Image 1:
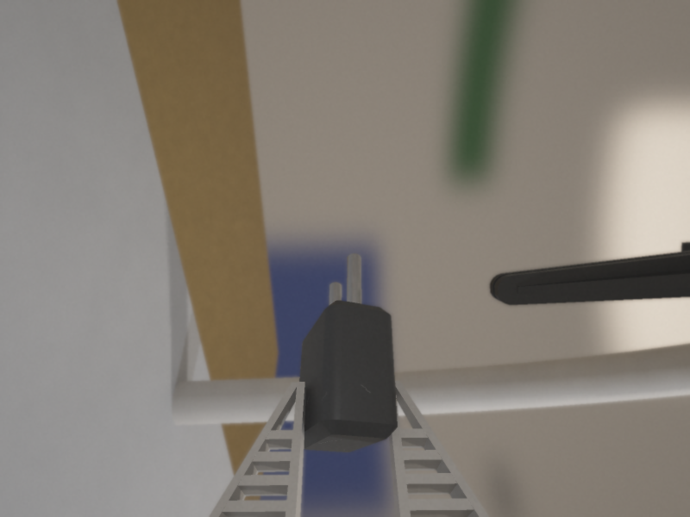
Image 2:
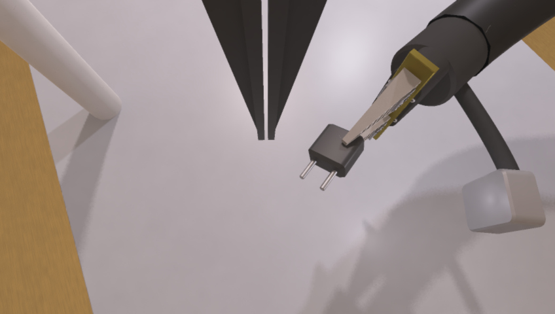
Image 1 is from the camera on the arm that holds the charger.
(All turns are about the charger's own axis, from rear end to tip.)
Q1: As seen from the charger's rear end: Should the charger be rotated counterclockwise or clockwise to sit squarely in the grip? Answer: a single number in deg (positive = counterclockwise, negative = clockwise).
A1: 19
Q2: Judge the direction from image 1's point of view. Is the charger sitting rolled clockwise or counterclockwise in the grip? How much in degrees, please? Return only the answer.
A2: 19° clockwise
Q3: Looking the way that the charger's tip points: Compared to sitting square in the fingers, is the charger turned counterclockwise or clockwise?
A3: Clockwise
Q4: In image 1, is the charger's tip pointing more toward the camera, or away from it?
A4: Away
